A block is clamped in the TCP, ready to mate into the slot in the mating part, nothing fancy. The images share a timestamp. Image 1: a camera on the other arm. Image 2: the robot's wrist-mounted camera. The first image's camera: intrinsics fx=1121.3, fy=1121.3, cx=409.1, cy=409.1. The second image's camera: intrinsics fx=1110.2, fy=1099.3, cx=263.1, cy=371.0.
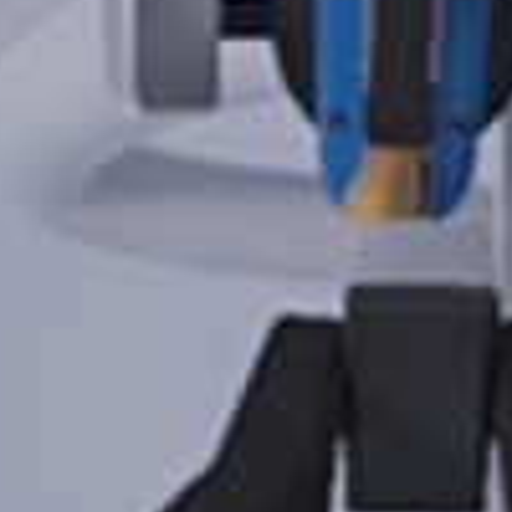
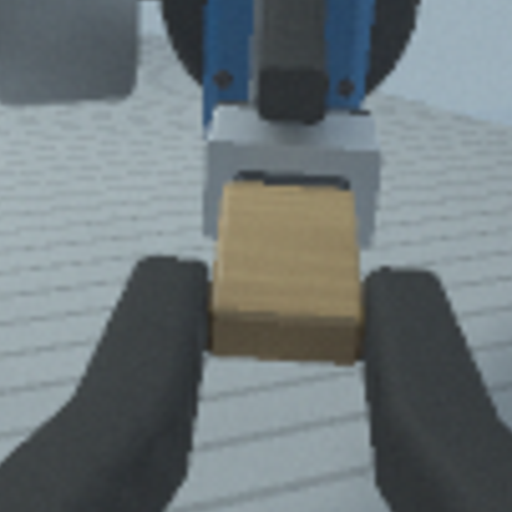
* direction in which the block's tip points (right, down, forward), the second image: [0.03, -0.60, 0.80]
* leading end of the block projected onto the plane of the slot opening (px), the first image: [361, 316]
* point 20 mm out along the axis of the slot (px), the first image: [416, 266]

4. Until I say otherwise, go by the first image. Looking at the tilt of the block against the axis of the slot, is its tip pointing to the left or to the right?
left

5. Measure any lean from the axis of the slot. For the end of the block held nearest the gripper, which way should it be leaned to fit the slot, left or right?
left

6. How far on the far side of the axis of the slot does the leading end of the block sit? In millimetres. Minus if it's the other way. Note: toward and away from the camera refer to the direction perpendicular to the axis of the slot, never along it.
-0.7
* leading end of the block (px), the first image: [367, 252]
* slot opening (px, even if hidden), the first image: [417, 324]
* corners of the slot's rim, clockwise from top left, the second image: [233, 169], [351, 177], [346, 222], [231, 214]
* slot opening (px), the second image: [290, 196]
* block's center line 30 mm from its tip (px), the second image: [285, 337]
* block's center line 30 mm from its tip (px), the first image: [399, 190]

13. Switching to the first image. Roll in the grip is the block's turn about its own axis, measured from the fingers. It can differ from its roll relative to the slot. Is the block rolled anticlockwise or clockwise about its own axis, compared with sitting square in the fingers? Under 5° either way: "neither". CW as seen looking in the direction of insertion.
neither
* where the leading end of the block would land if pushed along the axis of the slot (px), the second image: [288, 152]
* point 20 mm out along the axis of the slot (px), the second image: [290, 246]
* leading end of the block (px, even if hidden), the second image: [287, 205]

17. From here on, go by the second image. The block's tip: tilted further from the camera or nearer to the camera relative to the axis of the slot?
nearer

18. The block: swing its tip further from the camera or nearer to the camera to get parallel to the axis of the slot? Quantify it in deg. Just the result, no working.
further, 8°
